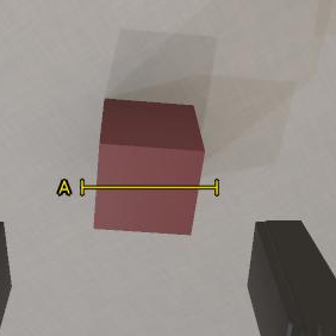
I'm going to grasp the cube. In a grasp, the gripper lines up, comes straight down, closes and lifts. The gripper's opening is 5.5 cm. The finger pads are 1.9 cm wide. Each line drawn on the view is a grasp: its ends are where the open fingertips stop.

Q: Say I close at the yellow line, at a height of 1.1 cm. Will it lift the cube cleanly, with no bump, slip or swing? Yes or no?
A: Yes
